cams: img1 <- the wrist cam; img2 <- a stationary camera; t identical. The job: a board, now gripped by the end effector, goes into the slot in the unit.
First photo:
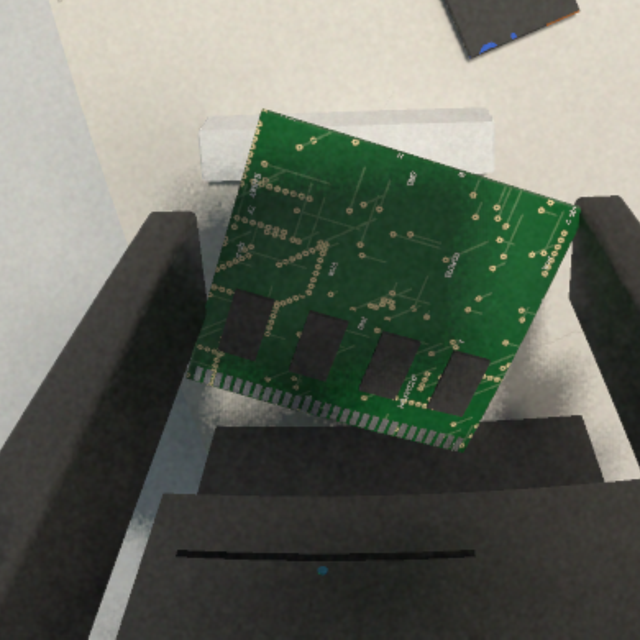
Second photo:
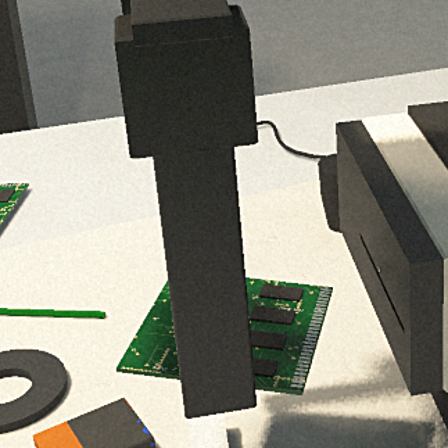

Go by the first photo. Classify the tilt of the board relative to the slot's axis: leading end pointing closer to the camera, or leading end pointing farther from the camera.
farther
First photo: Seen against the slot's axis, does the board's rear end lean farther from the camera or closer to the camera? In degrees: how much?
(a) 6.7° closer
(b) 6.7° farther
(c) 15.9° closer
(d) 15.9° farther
a
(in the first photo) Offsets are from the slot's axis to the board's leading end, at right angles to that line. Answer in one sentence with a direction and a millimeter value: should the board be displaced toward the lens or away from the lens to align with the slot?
It should be displaced 18.9 mm toward the lens.
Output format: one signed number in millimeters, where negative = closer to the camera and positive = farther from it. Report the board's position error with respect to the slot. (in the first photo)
18.9
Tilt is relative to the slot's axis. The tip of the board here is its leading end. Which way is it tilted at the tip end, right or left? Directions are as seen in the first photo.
left
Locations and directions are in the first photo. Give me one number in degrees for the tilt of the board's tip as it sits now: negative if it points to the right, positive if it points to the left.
+19.8°
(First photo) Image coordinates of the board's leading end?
(327, 417)
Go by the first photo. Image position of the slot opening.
(323, 557)
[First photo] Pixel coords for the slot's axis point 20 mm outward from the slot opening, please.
(317, 481)
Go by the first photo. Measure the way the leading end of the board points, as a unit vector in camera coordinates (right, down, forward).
[-0.29, 0.88, 0.38]
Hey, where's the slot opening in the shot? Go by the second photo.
(380, 279)
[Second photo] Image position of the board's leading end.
(319, 337)
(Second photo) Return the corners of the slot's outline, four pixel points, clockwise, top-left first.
(360, 233), (403, 327), (403, 333), (360, 238)
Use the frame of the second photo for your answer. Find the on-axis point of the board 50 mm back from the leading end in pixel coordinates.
(171, 319)
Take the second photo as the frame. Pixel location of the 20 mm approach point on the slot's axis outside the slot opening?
(319, 288)
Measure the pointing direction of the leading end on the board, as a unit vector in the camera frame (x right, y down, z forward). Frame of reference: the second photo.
[0.99, 0.09, -0.12]
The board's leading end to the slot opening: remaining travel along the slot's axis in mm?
20.9 mm
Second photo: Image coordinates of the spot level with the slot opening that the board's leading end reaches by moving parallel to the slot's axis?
(381, 327)
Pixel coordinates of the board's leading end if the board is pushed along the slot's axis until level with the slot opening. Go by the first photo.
(332, 494)
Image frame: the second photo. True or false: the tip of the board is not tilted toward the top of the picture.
True
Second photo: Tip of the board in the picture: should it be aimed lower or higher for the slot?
higher
